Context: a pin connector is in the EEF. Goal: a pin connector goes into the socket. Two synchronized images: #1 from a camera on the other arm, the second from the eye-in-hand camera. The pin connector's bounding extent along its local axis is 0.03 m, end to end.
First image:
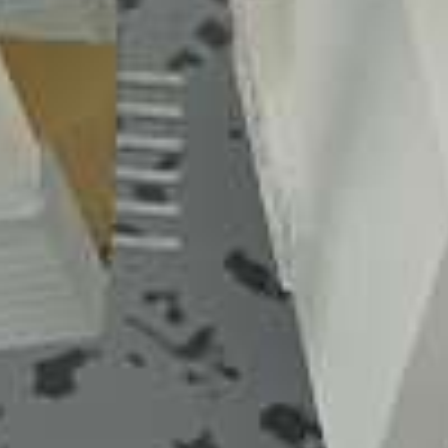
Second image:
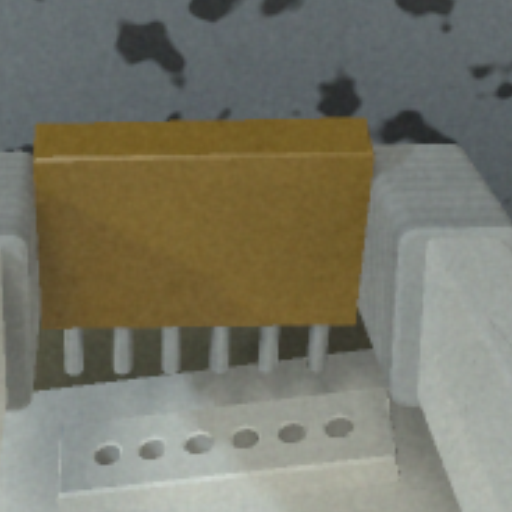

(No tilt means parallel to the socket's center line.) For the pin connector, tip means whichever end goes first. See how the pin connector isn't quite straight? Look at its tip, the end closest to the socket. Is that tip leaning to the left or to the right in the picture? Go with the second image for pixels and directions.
Left

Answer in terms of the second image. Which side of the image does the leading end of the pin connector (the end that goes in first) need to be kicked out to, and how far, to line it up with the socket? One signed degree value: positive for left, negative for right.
-11°

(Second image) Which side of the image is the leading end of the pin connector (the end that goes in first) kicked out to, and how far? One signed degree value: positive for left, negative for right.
11°

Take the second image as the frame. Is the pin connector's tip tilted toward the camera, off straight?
No.

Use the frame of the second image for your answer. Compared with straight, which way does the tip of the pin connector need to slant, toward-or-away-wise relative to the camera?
Toward the camera

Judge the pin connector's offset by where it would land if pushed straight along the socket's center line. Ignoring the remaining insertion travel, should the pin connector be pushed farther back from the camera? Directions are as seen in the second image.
No.

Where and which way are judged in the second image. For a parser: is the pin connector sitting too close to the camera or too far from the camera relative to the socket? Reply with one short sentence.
It is too far from the camera.

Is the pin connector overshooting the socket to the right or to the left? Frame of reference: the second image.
left

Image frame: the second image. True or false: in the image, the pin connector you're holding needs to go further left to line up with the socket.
False

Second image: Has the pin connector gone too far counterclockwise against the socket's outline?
Yes

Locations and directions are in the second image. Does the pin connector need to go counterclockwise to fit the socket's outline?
No

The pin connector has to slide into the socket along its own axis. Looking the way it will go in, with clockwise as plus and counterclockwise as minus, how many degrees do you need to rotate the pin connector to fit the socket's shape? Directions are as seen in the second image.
+2°
